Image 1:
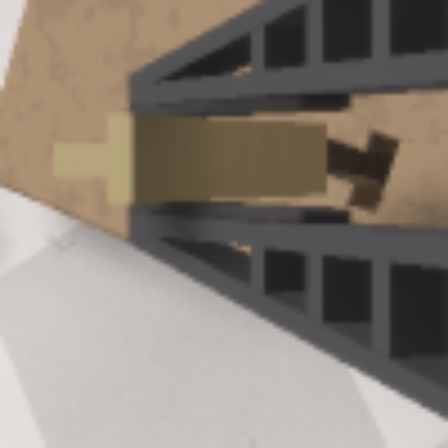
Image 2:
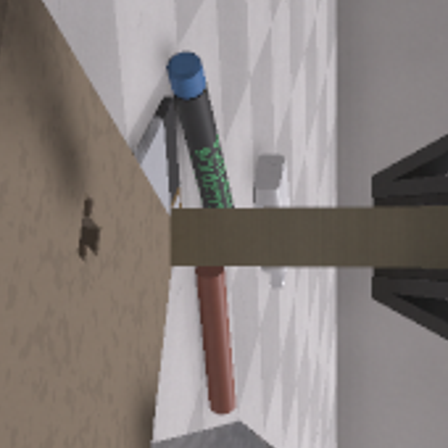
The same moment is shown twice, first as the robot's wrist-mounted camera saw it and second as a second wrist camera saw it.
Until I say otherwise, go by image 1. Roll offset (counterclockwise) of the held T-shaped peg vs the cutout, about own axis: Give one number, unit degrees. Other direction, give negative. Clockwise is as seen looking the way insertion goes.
18.2

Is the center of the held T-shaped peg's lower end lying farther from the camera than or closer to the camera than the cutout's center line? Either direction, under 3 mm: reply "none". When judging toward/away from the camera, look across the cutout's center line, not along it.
none

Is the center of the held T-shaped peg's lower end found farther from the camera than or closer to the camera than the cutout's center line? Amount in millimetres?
farther, 0.7 mm

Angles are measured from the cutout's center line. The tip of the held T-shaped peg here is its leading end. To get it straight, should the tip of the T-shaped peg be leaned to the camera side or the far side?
Lean it 7.6° to the camera side.

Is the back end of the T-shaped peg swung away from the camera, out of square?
No

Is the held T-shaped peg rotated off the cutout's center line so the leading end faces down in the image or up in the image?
up

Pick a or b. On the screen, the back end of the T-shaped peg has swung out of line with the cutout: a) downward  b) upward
a

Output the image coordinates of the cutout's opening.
(353, 165)

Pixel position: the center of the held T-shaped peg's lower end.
(292, 159)

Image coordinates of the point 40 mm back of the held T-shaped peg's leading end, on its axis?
(119, 159)

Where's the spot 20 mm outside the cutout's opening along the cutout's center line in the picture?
(262, 157)

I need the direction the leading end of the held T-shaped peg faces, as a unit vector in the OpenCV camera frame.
[0.60, 0.00, 0.80]

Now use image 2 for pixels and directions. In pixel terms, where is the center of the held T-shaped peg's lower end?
(179, 237)

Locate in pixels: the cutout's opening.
(90, 231)

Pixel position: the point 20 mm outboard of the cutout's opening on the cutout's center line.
(232, 238)

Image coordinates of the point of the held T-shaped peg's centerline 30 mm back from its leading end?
(397, 237)

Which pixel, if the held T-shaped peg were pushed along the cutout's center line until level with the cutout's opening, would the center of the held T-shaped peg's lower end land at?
(92, 232)

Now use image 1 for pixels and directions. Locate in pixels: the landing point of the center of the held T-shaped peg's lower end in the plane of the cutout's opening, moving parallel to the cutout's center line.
(347, 164)

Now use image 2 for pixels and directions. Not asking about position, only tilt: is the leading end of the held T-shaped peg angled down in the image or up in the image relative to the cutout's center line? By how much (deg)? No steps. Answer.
down, 2.6°
